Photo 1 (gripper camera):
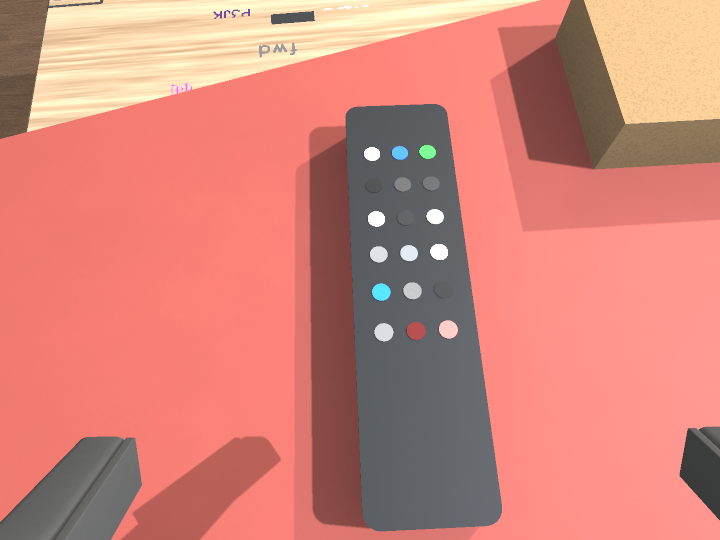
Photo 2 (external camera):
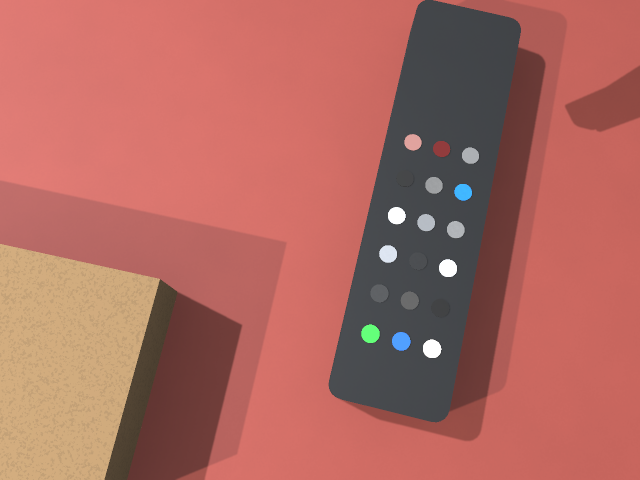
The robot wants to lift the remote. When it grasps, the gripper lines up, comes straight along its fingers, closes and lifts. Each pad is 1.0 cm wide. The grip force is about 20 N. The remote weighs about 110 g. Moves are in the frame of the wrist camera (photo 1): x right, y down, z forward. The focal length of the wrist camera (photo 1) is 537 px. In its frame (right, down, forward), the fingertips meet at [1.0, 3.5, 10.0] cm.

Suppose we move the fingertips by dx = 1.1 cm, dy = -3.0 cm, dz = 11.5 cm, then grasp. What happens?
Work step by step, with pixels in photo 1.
Open fingertips: [283, 284] and [536, 280]
Their height above the table: 1.2 cm
Way in: clear.
The fingers overlap it by 1.3 cm from their tips.
Width at the pads: 4.5 cm
Once gripped, the pads press on it head-on.
Weight: about 110 g
Center of mass: [409, 290]
The pads can hold that.
Answer: It's held firmly, and lifts cleanly.

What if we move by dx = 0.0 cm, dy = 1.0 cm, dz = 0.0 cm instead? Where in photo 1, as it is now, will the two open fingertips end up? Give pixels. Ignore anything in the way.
[139, 514] and [682, 504]

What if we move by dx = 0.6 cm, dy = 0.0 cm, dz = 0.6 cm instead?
[182, 450] and [696, 441]

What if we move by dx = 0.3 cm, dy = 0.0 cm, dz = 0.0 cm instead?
[157, 460] and [700, 451]

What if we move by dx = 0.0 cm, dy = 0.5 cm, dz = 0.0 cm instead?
[139, 488] and [682, 479]

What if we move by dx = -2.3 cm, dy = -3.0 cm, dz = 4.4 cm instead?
[121, 288] and [499, 283]
